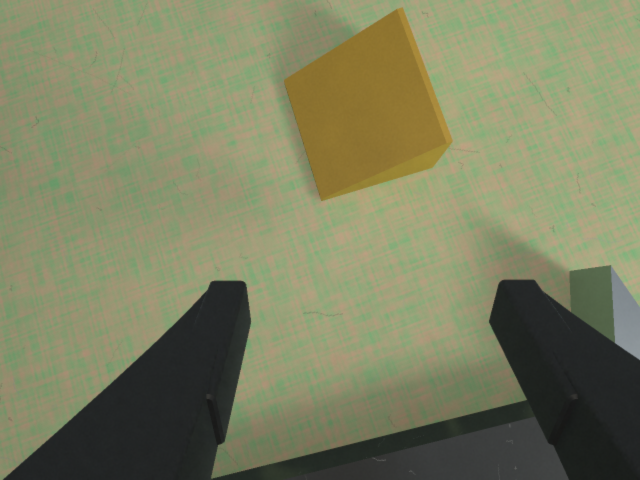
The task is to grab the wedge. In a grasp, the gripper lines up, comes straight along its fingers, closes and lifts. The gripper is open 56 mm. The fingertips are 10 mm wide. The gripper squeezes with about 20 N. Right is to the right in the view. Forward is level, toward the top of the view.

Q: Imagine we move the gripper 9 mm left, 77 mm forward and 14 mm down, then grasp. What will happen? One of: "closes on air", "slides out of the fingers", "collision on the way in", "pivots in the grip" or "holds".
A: closes on air
